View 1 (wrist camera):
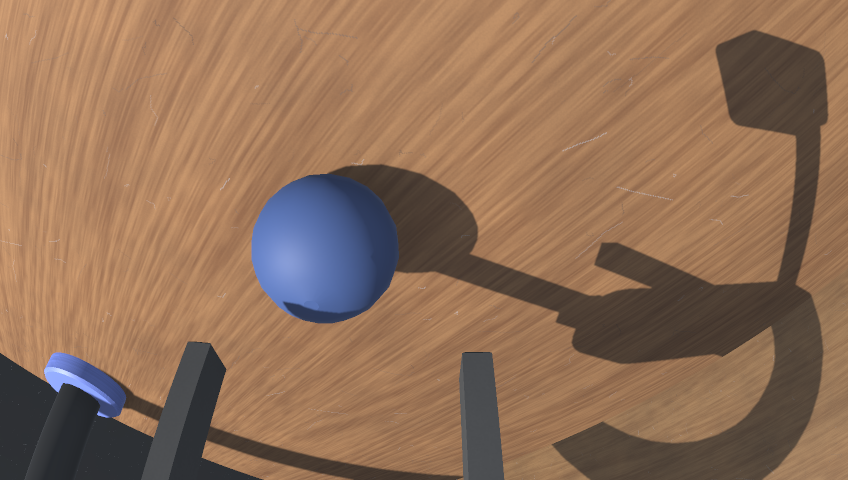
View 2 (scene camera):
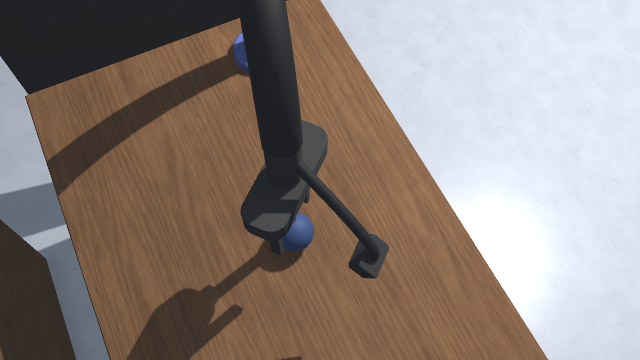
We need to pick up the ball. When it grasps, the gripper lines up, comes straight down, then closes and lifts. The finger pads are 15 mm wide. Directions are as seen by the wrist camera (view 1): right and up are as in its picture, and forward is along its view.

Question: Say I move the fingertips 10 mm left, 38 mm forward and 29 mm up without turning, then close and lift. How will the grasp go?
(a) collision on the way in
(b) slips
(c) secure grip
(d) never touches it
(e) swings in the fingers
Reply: c

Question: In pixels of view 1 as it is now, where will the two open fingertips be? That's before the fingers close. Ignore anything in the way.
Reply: (236, 260) and (427, 262)

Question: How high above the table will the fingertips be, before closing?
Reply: 36 mm
